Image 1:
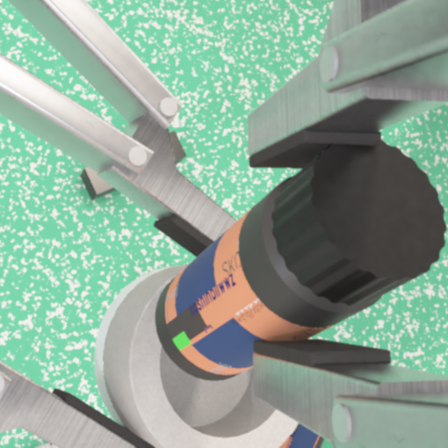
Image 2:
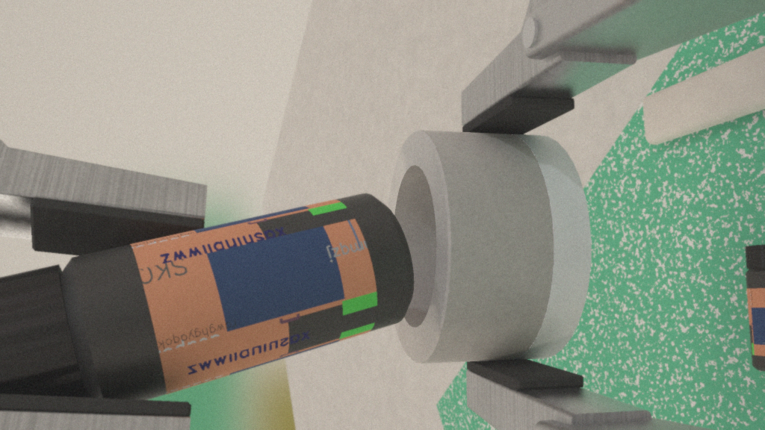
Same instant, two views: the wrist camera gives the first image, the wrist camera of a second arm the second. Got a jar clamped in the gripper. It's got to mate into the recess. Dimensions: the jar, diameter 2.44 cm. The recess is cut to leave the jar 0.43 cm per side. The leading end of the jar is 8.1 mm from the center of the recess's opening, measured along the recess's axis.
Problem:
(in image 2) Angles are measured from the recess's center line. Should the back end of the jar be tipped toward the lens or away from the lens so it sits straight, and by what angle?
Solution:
Away from the lens, 10°
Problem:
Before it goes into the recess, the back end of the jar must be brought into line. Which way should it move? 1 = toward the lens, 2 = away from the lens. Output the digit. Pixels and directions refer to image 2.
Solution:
2
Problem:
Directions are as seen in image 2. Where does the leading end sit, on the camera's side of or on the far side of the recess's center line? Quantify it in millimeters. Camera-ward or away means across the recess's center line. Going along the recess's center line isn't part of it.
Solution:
12 mm to the camera's side
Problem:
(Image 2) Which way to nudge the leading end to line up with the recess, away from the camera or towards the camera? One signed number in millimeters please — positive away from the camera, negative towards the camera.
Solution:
12
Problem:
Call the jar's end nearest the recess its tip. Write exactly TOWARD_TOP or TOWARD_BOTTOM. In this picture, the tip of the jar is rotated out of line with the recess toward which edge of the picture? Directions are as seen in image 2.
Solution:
TOWARD_TOP
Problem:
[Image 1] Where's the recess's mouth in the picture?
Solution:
(226, 363)
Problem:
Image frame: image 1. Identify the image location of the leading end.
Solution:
(204, 326)
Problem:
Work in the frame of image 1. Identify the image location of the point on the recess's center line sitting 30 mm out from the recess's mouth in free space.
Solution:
(295, 372)
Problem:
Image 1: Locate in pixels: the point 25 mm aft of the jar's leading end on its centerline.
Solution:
(256, 290)
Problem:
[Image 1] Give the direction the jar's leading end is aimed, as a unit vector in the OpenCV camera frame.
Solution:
[-0.34, 0.41, 0.85]
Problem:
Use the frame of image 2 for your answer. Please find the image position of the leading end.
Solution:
(387, 255)
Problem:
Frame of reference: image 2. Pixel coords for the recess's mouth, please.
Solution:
(412, 245)
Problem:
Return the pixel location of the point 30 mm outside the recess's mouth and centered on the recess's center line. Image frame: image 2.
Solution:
(262, 245)
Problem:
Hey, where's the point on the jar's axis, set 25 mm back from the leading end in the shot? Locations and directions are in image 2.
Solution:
(255, 290)
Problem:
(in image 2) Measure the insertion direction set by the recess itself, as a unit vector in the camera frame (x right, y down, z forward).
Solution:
[0.97, 0.01, 0.22]
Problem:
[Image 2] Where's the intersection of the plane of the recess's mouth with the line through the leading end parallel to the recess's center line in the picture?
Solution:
(429, 255)
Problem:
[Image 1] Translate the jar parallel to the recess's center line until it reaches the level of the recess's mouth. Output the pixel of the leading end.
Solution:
(189, 325)
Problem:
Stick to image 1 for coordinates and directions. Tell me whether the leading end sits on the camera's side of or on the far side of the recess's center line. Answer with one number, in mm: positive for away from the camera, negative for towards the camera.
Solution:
-10
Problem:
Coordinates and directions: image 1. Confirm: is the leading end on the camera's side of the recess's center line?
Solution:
yes
